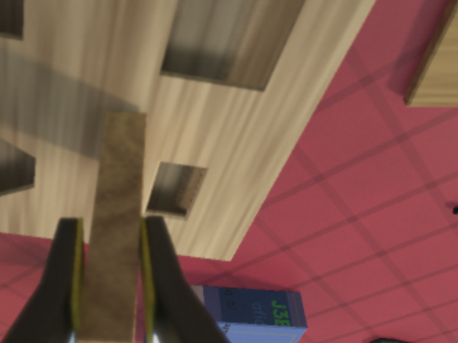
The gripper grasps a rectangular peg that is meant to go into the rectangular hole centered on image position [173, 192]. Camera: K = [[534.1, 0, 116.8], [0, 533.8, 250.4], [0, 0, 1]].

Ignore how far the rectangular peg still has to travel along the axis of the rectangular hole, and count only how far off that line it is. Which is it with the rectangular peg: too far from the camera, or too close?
Too close to the camera, 19 mm.
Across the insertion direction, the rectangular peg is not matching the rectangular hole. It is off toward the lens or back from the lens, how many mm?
Toward the lens, 19 mm.
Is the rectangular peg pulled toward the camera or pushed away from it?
pulled
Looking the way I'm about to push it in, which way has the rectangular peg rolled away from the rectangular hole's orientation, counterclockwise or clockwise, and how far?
Counterclockwise, 10°.
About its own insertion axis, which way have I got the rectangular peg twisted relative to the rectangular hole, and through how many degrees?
Counterclockwise, through 10 degrees.
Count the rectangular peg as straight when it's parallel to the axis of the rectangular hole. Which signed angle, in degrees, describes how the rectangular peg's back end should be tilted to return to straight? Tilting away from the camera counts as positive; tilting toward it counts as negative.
-2°
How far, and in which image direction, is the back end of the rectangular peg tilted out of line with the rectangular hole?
2° to the left
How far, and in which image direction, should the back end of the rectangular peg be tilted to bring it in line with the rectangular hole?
2° to the right
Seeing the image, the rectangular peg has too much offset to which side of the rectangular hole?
The left
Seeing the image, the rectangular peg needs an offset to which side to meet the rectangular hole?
The right
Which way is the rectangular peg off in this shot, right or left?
It's off to the left.
